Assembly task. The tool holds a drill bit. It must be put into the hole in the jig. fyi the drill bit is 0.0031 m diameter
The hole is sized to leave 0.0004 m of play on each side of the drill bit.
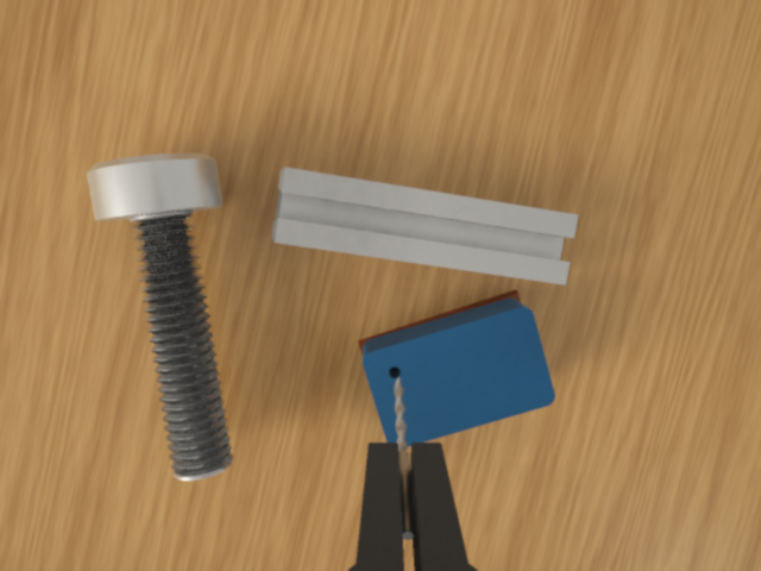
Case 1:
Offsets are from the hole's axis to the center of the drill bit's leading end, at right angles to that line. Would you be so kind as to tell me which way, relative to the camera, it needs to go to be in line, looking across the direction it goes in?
Away from the camera
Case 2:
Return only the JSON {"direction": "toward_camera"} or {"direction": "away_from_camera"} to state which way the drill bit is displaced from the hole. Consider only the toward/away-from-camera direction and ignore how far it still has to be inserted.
{"direction": "toward_camera"}
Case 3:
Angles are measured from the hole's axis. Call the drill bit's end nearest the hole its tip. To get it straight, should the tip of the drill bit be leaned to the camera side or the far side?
Lean it 19° to the far side.
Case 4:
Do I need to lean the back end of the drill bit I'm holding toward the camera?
Yes.
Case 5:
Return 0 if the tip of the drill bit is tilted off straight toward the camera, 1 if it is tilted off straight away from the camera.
0
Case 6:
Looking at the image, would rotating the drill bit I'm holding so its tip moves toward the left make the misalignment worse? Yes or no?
No
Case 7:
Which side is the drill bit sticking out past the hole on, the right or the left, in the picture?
right
